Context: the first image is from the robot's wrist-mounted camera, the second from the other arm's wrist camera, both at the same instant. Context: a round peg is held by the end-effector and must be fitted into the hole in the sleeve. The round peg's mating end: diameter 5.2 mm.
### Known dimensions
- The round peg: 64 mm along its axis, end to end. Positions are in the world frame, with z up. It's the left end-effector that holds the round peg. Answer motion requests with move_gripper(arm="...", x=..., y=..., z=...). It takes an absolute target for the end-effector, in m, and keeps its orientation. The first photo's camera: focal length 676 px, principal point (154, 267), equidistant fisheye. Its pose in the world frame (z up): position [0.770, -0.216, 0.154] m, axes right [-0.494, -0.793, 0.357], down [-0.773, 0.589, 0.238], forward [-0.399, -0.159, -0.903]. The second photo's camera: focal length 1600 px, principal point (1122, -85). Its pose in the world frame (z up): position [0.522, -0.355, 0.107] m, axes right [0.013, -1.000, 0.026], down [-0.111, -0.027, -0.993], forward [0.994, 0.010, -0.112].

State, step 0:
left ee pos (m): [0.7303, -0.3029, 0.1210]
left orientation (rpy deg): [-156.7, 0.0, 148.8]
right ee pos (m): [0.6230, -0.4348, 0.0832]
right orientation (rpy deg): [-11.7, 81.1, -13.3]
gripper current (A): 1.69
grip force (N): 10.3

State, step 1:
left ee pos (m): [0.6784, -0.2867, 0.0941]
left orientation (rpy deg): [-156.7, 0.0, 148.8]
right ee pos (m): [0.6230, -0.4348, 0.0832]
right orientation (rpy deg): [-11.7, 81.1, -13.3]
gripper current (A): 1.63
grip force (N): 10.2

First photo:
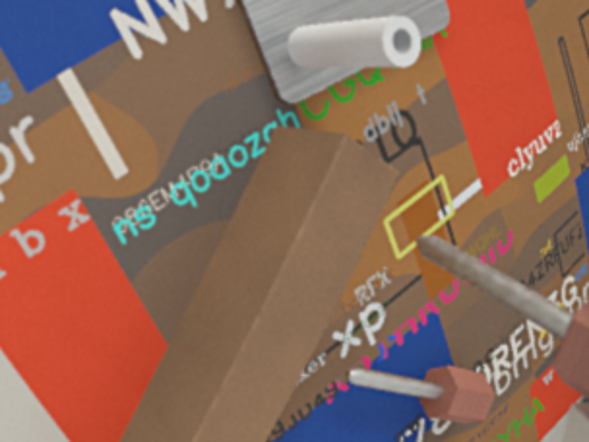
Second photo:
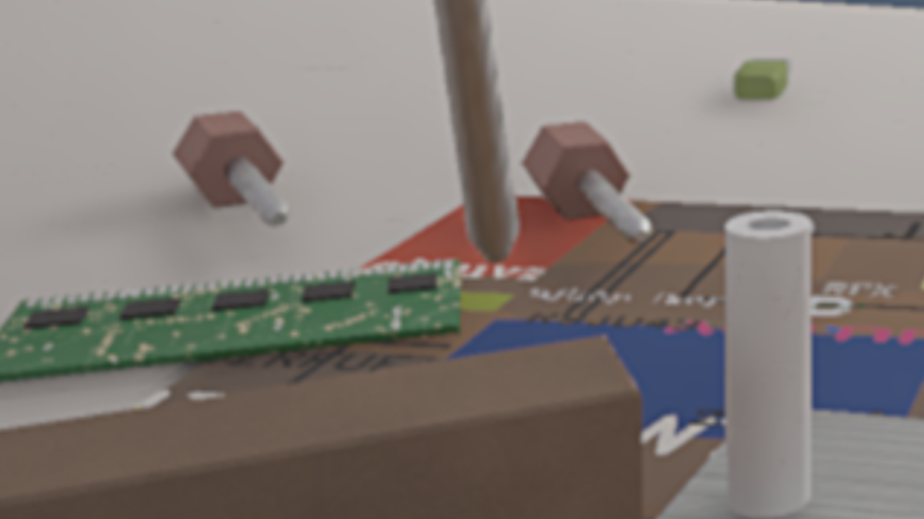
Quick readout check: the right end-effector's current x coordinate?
0.6230 m
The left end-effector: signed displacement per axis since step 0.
[-0.0519, 0.0162, -0.0269]
